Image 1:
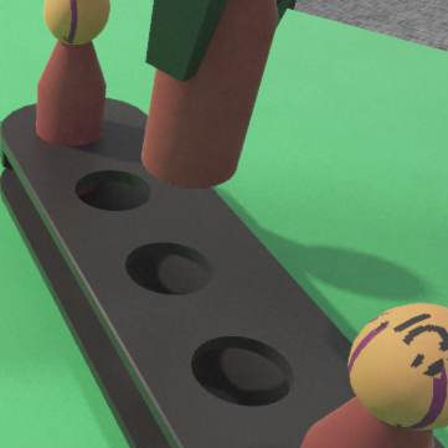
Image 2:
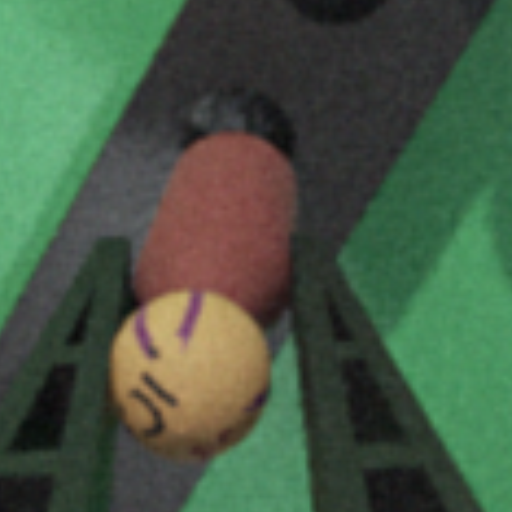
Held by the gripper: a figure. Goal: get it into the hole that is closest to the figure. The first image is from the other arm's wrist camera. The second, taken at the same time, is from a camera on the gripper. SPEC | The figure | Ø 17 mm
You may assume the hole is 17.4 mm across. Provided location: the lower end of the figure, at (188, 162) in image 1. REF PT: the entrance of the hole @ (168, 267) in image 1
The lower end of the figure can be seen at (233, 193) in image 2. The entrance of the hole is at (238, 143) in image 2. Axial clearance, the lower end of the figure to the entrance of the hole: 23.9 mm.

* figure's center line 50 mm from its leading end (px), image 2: (183, 403)
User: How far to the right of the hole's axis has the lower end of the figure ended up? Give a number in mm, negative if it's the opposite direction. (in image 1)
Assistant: 0
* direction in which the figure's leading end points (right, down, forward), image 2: [0.08, -0.26, 0.96]
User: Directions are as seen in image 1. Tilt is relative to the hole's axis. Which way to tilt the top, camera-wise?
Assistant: Away from the camera.
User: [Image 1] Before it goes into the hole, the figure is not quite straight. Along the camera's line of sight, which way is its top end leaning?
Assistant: Toward the camera
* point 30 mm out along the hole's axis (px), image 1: (194, 131)
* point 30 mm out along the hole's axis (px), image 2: (232, 208)
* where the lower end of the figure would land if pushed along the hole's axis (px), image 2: (238, 143)
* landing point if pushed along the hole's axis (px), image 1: (168, 267)
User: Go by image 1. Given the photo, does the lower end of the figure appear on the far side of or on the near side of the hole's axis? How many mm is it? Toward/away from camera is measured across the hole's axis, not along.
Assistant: 0 mm
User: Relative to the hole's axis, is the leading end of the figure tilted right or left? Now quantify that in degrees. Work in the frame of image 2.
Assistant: right, 3°
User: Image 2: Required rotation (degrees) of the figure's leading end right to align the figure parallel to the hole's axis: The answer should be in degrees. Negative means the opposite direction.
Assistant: -3
